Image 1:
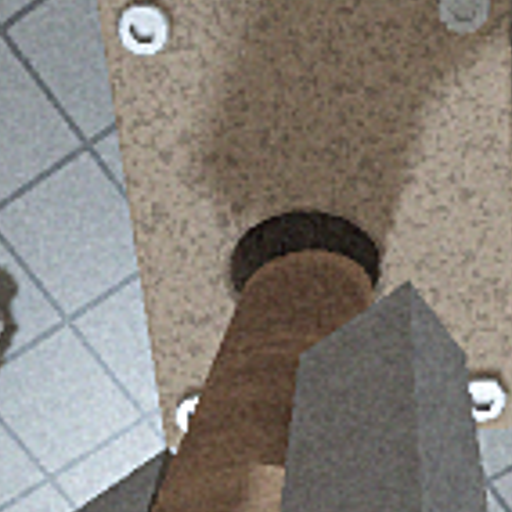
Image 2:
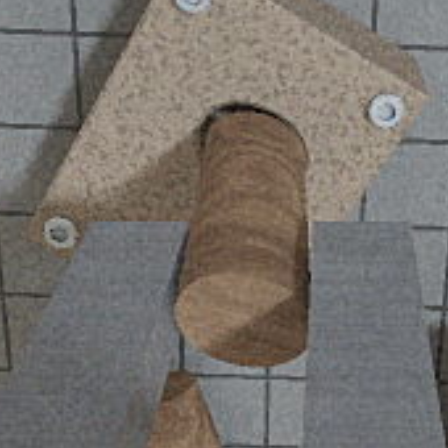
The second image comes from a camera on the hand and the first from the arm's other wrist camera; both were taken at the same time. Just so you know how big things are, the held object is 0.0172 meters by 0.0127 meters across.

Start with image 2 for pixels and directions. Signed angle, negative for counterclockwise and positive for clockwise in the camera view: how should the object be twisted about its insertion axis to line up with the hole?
11°
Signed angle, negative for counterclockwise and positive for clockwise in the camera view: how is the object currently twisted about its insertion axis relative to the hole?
-11°
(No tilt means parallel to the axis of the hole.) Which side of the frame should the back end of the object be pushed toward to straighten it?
Left
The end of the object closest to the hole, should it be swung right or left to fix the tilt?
It should be swung right.
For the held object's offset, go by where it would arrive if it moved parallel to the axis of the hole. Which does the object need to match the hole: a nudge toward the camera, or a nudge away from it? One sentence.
It needs a nudge away from the camera.
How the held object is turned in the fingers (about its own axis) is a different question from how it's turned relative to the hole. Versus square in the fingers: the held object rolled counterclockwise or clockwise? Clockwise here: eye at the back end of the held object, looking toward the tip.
Clockwise
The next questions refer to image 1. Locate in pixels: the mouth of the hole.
[304, 270]
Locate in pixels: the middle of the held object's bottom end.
[306, 299]
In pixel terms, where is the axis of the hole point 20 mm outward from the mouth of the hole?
[293, 326]
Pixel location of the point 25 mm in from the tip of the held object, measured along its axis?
[283, 378]
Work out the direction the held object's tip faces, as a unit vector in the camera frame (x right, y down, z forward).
[0.05, -0.43, 0.90]
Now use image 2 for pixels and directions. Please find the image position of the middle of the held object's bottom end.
[255, 148]
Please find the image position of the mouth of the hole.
[251, 150]
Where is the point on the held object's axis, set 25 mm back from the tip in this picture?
[251, 208]
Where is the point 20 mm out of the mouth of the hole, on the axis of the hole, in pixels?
[244, 194]
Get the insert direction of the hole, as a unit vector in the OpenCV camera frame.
[-0.02, -0.43, 0.90]
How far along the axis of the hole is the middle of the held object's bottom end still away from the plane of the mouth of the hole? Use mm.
5 mm
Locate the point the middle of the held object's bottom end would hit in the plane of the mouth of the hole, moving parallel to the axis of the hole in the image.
[257, 139]
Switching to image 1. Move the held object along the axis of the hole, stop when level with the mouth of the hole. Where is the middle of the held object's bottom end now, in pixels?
[308, 287]
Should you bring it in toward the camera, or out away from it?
In toward the camera
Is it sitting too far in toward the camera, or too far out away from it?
Too far out away from it
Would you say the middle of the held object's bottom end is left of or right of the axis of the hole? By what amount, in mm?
1 mm right
